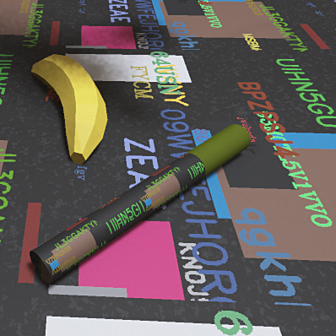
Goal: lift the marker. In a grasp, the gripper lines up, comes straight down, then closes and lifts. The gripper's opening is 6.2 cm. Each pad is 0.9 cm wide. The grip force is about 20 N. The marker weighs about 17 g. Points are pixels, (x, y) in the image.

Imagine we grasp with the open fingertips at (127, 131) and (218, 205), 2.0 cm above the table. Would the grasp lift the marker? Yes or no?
No
